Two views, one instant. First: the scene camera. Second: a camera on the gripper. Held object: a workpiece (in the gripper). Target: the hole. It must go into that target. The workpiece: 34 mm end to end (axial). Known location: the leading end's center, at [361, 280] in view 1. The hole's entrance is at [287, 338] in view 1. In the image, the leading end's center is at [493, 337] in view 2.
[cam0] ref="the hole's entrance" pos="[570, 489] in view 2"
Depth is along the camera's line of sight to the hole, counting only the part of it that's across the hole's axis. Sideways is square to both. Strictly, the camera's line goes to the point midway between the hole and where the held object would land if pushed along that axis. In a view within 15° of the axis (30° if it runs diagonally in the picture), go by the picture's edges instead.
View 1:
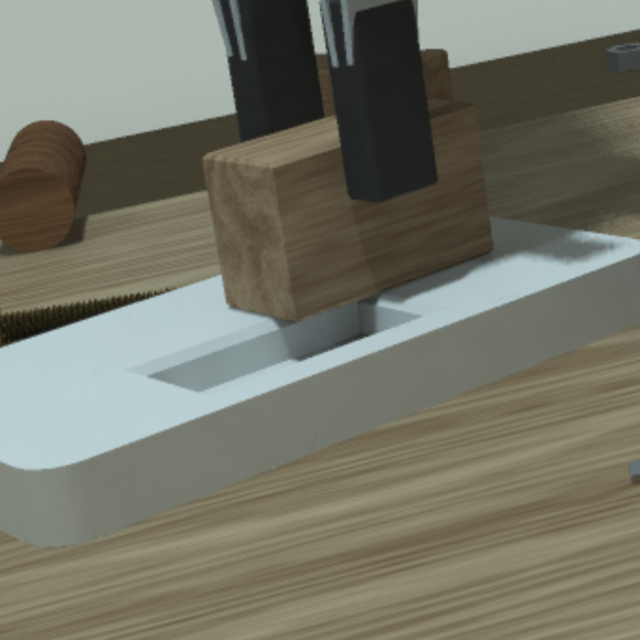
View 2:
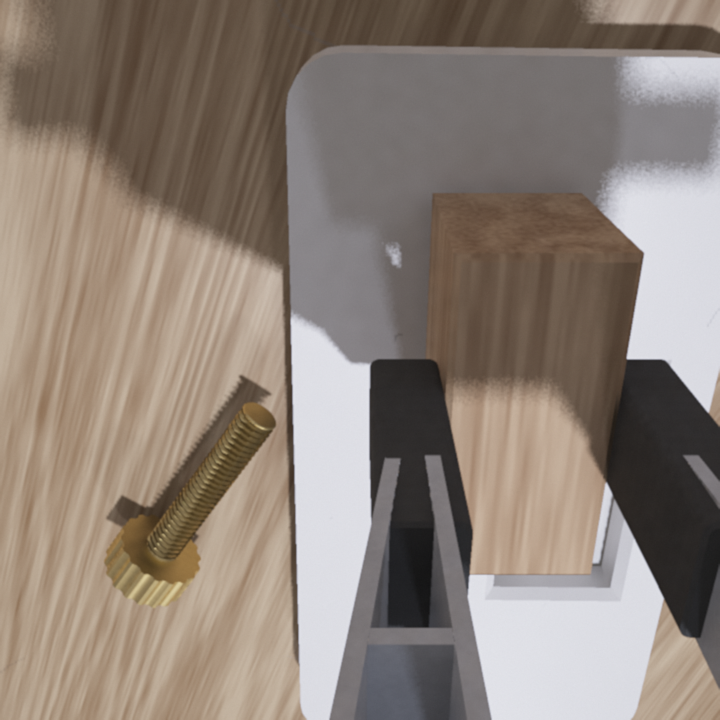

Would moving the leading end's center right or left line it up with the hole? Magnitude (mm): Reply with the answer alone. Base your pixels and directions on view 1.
17.0 mm left
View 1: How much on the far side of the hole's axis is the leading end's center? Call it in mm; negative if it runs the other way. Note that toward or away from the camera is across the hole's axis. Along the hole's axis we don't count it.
+34.2
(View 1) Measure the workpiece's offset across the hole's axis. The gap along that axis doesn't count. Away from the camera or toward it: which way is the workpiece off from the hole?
away
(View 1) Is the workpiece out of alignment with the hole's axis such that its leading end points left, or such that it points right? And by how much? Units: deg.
0 degrees
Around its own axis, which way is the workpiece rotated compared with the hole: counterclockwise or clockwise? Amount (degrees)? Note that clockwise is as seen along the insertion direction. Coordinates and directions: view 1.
1 degree counterclockwise
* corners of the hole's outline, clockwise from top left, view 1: [138, 368], [355, 292], [433, 308], [210, 390]
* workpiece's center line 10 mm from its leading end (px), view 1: [355, 235]
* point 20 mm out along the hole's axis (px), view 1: [271, 242]
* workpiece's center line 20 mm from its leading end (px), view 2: [513, 389]
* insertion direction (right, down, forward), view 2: [0.00, -0.44, 0.90]
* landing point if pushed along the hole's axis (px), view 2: [493, 337]
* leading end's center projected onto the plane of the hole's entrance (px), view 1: [362, 281]
